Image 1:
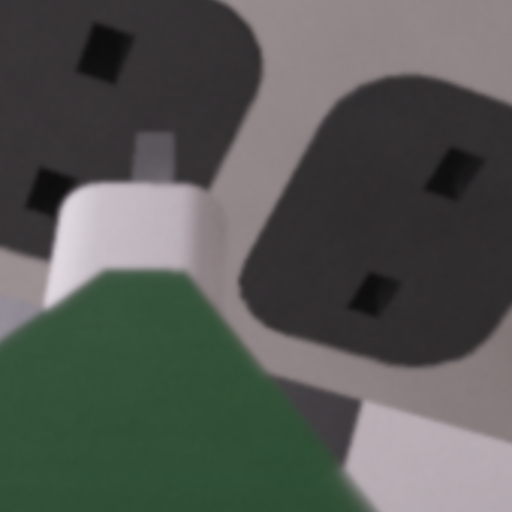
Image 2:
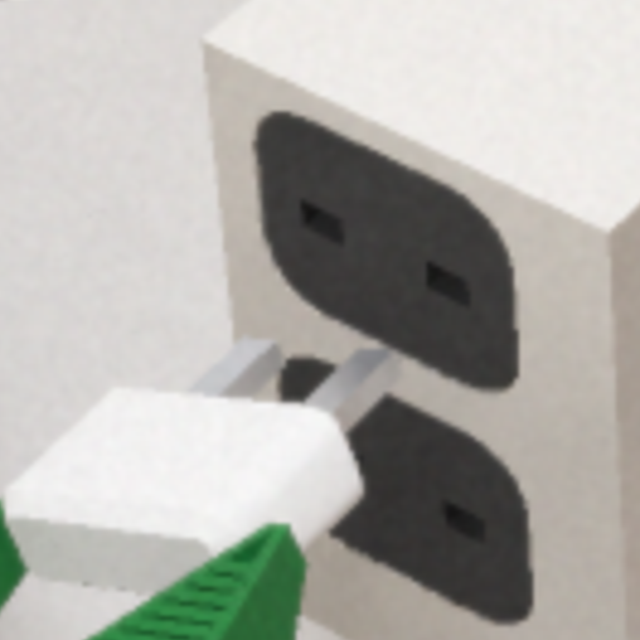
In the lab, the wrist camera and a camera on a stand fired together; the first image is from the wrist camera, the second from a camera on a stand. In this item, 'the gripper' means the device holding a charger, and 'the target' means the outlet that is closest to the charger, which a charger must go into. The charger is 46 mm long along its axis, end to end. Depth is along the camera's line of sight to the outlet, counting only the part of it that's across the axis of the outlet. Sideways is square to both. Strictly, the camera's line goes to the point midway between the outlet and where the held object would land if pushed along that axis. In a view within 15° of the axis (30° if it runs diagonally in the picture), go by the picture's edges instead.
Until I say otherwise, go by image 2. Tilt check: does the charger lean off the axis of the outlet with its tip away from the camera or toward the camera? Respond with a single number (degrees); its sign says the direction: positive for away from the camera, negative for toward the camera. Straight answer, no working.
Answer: +2

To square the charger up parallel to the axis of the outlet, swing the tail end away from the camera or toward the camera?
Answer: Away

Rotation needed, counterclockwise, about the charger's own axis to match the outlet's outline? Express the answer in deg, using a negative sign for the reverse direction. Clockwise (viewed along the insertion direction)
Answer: -21

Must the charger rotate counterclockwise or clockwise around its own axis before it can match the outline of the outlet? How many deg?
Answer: Clockwise, 21 deg

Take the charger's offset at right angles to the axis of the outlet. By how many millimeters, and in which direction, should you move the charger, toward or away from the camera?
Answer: 11.7 mm toward the camera

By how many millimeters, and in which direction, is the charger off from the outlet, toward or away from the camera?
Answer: 11.7 mm away from the camera

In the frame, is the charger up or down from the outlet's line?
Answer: It's down from the line in the frame.

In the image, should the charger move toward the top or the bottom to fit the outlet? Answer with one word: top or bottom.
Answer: top

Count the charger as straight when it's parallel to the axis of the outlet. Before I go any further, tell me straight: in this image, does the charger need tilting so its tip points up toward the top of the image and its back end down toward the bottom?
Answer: No

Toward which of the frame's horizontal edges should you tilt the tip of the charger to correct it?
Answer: Toward the bottom edge

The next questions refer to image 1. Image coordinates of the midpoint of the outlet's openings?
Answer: (76, 127)

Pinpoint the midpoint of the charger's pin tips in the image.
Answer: (158, 232)

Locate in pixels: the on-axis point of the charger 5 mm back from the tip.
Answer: (156, 259)

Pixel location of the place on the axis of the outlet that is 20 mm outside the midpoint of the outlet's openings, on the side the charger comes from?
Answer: (54, 236)

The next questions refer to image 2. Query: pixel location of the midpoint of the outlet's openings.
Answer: (384, 253)

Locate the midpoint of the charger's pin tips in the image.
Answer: (324, 353)

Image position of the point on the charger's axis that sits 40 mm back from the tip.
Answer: (146, 530)

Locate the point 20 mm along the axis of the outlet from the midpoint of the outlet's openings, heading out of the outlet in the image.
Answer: (290, 334)

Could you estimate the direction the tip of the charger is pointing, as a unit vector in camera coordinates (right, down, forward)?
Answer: [0.57, -0.52, 0.63]

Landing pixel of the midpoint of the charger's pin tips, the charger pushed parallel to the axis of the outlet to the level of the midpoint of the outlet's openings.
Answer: (372, 311)

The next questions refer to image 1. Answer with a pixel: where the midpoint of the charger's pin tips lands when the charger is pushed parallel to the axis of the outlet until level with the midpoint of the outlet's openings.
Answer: (164, 177)
